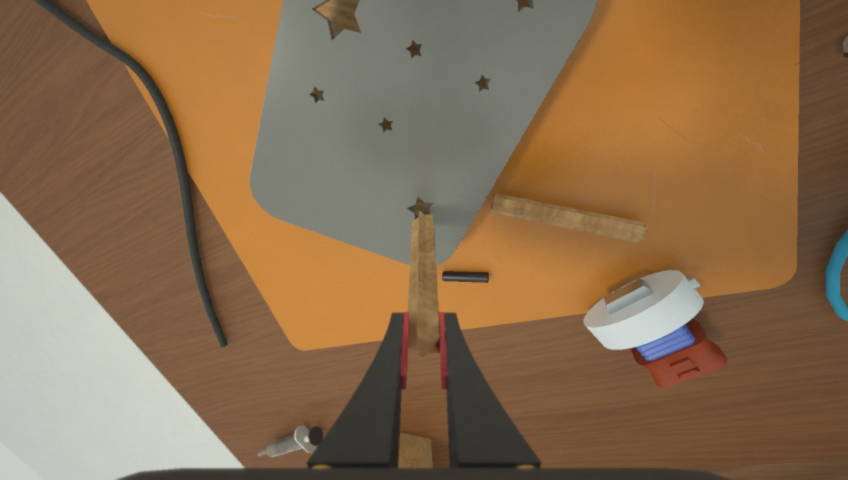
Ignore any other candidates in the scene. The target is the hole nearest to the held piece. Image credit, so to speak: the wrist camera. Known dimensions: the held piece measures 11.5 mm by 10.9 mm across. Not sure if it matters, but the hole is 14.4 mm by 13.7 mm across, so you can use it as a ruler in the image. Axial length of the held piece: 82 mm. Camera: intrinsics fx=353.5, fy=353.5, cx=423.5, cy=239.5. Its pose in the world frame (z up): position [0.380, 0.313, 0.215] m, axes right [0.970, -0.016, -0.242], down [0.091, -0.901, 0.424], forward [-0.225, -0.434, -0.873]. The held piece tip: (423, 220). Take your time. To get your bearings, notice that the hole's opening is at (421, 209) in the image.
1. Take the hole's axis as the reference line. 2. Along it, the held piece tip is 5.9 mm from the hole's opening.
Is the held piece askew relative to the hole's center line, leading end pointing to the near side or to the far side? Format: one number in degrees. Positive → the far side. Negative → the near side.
0
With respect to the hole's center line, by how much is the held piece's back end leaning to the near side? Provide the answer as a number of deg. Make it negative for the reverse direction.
0
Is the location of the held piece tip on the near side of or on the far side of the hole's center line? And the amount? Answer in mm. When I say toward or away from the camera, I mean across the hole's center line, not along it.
far side, 2.9 mm
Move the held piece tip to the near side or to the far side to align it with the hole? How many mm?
near side, 2.9 mm
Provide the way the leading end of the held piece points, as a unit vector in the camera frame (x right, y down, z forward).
[0.00, -0.53, 0.84]
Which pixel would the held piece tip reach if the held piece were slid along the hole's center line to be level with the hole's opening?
(423, 214)
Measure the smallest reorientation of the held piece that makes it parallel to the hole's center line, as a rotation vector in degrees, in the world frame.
[0, 0, 0]
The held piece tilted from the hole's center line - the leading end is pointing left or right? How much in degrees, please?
0°
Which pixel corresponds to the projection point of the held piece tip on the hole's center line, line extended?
(421, 215)
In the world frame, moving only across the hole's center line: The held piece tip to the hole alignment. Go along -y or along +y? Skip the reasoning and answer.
+y
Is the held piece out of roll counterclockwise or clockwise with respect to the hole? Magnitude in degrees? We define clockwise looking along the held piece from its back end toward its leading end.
counterclockwise, 11°
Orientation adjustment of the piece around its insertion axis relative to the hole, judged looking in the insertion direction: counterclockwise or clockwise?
clockwise
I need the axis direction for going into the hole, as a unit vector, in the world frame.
[-0.24, 0.12, -0.96]
